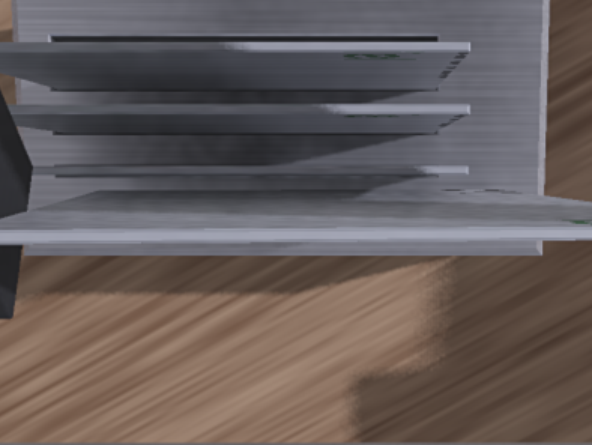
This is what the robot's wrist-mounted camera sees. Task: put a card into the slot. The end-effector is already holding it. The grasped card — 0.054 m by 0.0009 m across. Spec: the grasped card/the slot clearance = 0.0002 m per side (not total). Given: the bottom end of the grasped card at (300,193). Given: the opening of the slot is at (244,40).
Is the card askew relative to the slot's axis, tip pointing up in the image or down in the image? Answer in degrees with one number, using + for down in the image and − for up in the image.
-1
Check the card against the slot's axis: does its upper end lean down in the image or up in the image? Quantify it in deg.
1 degree down
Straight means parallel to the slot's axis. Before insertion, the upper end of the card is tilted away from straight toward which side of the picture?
Right
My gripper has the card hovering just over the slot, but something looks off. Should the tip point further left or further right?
Further right.
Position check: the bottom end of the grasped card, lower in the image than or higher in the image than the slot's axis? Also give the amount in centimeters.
2.1 cm lower
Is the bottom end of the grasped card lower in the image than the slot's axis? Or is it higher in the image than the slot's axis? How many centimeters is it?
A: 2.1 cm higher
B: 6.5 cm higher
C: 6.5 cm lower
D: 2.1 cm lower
D
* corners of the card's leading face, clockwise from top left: (110,190), (485,189), (485,195), (110,196)
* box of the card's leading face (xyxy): [110, 189, 485, 196]
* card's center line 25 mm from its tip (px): (313,200)
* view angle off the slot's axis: 8 degrees
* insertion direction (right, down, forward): [0.00, -0.19, 0.98]
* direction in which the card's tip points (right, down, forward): [-0.11, -0.20, 0.97]
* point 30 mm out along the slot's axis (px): (220,12)
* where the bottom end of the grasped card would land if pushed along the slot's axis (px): (303,192)
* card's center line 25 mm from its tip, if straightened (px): (290,196)
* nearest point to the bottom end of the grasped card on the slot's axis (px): (238,33)
